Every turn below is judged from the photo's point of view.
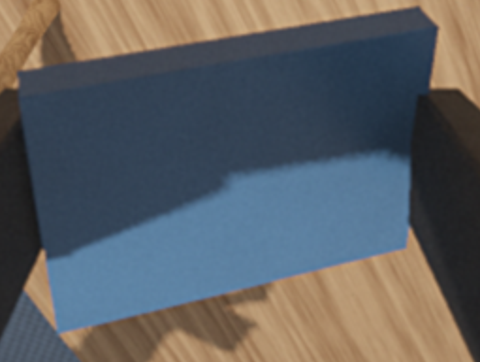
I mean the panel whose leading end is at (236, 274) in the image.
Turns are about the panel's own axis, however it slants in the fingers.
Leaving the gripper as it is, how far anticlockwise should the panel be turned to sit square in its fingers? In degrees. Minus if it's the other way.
-16

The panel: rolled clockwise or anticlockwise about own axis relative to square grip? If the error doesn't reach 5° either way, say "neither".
anticlockwise
